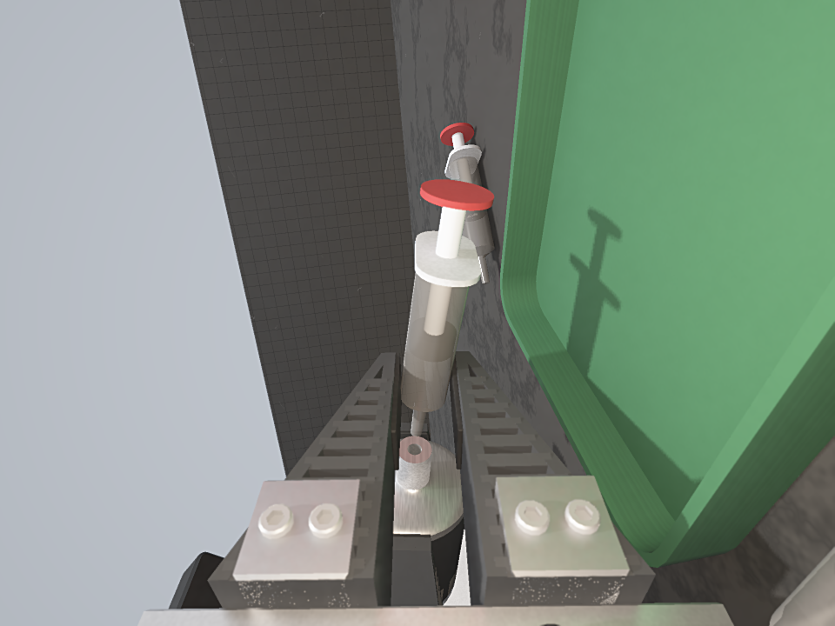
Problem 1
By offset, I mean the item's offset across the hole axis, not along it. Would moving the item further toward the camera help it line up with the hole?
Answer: No
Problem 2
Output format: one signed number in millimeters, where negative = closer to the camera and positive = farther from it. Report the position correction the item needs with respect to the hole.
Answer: 2.3
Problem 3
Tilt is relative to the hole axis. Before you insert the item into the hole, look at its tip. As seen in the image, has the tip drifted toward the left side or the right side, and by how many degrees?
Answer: The left side, 4 degrees
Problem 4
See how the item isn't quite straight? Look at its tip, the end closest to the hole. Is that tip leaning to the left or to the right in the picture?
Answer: Left
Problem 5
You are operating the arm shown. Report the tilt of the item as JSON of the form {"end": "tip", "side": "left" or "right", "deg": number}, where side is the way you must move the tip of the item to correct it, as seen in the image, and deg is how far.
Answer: {"end": "tip", "side": "right", "deg": 4}
